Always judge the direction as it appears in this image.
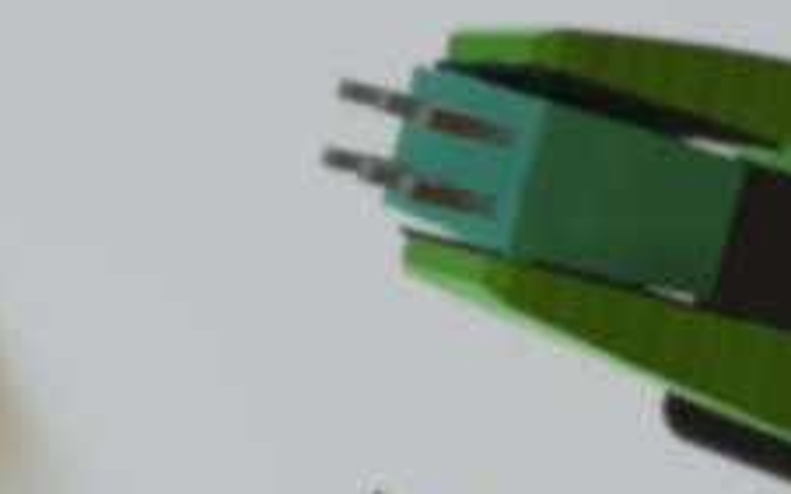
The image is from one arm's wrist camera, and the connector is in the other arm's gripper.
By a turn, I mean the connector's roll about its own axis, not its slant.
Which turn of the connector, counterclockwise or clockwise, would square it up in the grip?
Counterclockwise

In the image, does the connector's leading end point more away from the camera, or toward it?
Toward
